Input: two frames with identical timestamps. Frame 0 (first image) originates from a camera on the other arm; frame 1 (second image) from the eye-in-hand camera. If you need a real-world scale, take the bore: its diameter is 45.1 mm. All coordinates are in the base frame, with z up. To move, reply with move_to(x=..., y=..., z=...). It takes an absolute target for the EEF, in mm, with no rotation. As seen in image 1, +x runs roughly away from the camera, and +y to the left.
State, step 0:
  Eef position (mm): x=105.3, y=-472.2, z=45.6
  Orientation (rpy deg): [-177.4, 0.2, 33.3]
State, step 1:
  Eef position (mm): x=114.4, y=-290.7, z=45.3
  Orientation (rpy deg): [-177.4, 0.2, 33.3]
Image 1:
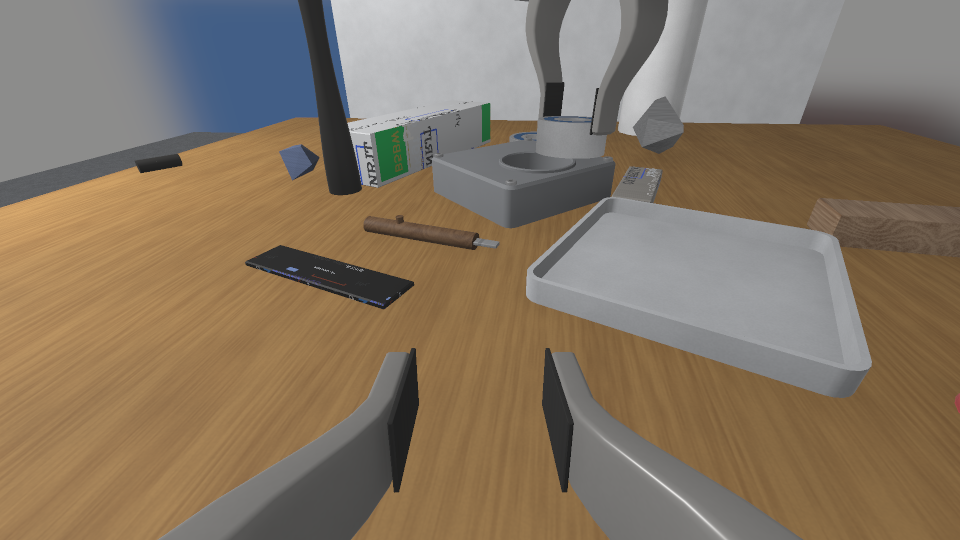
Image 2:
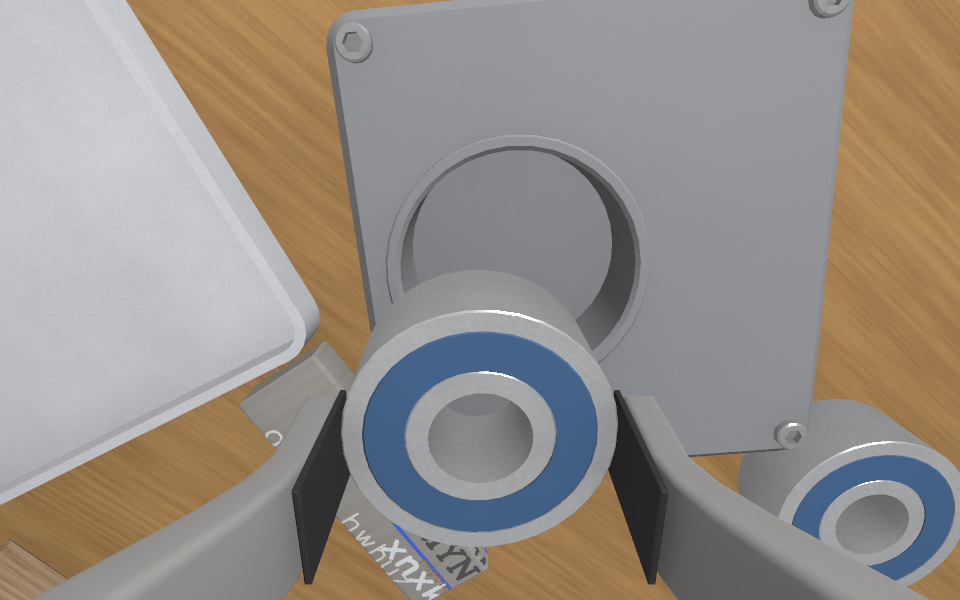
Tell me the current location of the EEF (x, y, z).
x=114.4, y=-290.7, z=45.3
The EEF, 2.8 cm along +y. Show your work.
Now at x=114.4, y=-290.7, z=45.3
Move by x=0.0, y=28.0, z=0.0
x: 114.4 + 0.0 = 114.4
y: -290.7 + 28.0 = -262.7
z: 45.3 + 0.0 = 45.3
So: move_to(x=114.4, y=-262.7, z=45.3)
